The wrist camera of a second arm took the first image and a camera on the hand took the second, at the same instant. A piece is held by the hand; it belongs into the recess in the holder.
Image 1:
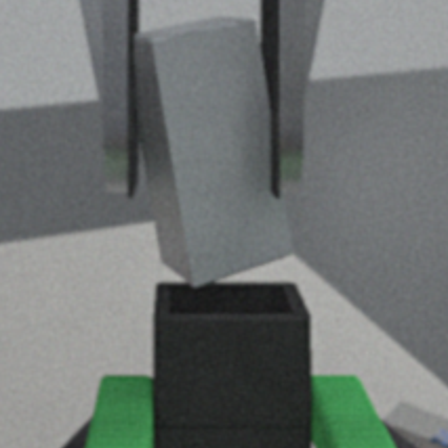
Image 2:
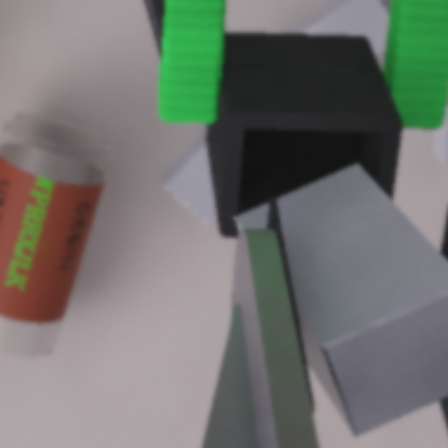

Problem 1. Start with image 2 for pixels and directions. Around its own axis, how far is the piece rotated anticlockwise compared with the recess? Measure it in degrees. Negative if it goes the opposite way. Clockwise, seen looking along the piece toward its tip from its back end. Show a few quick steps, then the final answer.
Across its tip, its midline runs from (249, 257) to (370, 204)
Matched to the recess, that would run from (246, 234) to (373, 228)
So it's rolled about 23° anticlockwise
Final answer: 23
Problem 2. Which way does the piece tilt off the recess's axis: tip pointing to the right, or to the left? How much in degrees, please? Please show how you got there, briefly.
Tip at (310, 231)
30 mm back along its center line: (404, 354)
If it were straight, that would be at (348, 384)
The difference has a component of 61.6 px to the right
At about 10.99 px/mm, that's 61.6 / 10.99 = 5.6 mm
Its back end leans asin(5.6 / 30) = 11° that way, so its tip points to the left
Final answer: 11 deg left
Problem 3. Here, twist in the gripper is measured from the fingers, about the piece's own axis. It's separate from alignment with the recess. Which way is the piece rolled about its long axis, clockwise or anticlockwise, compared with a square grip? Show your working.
Across its tip, its midline runs from (249, 257) to (370, 204)
Square in the fingers, that would run from (246, 233) to (373, 228)
So it's rolled about 23° anticlockwise
Final answer: anticlockwise
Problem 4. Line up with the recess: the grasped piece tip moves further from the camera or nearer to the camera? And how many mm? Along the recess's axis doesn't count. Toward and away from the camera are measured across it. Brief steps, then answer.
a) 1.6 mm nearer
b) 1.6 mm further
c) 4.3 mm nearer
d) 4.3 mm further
Image 2: tip at (310, 231), recess at (309, 178)
Image 1: tip at (226, 260), recess at (228, 299)
Let g be the gap along the axis, d the offset away from image 2's camera, and s the offset to the right in image 2
s ≈ -1.3 mm
In image 2 it looks 5.5 mm out along the axis: 0.46 g + 0.89 d + 0.01 s = 5.5
In image 1 it looks 4.9 mm out along the axis: 0.95 g + 0.28 d - 0.11 s = 4.9
Solving: g = 3.8 mm, d = 4.3 mm
Final answer: c
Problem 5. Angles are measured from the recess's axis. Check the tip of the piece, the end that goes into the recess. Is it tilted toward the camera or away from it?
Away from it
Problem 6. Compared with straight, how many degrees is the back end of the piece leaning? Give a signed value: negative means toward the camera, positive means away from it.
-3°
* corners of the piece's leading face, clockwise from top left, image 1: (161, 265), (254, 235), (293, 256), (194, 289)
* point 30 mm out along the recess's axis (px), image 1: (228, 64)
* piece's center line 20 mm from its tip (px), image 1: (201, 114)
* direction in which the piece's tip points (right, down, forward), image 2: [-0.18, -0.41, 0.90]
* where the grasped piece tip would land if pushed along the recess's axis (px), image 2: (306, 215)
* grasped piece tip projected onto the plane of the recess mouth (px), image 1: (226, 288)
